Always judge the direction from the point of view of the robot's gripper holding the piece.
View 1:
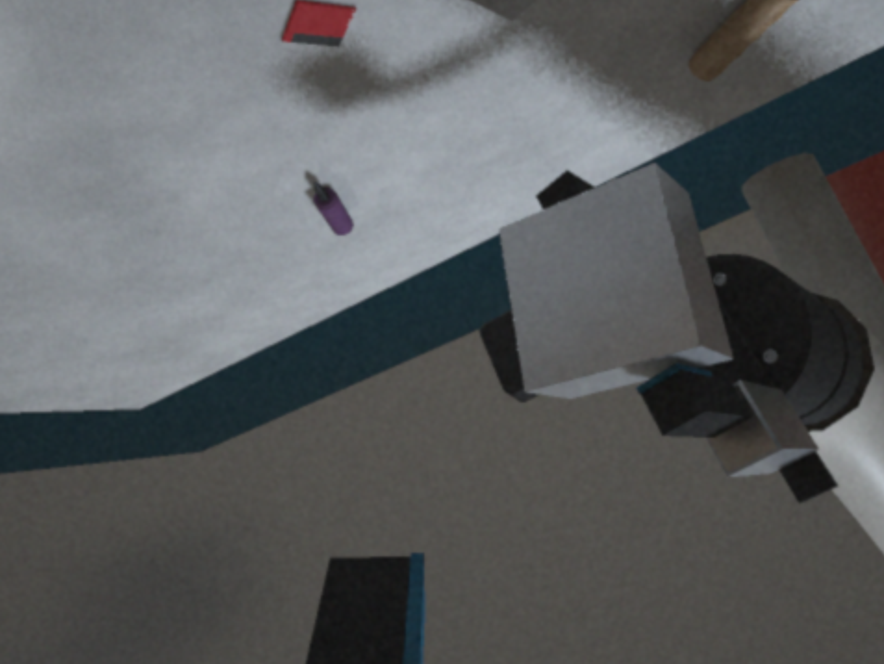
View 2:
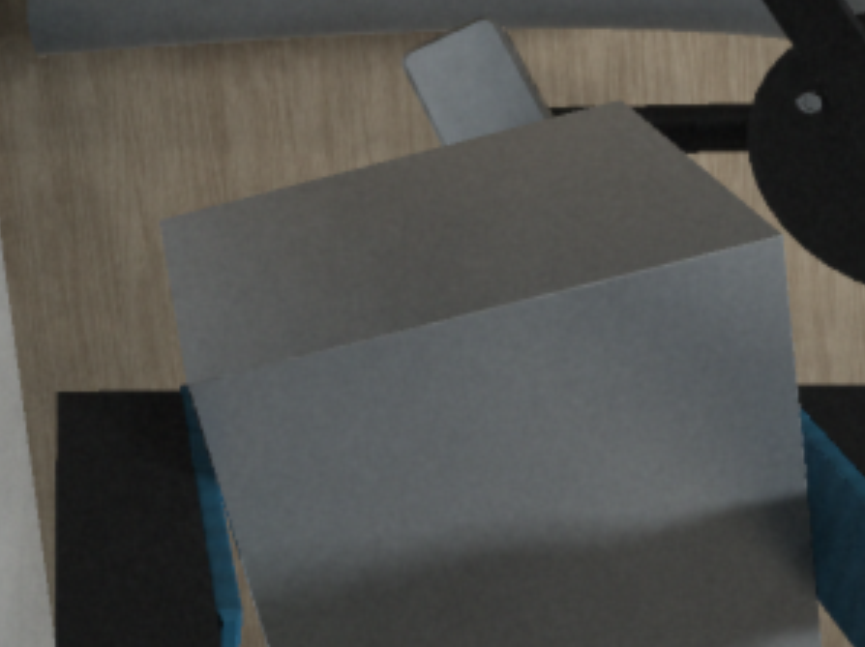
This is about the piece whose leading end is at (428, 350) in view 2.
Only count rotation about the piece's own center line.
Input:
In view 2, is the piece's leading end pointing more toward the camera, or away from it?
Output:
away

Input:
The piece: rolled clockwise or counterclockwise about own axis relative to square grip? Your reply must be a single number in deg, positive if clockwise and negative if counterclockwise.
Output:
-16.6
